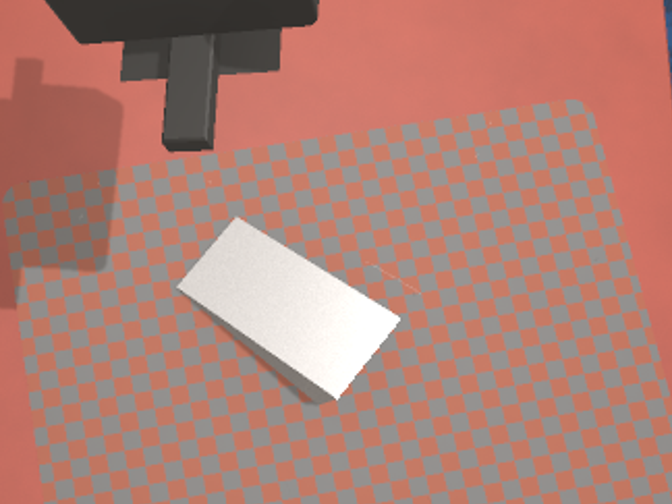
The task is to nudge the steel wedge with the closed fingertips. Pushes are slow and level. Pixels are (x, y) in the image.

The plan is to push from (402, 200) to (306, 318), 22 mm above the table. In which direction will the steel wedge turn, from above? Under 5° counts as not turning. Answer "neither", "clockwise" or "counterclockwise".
neither
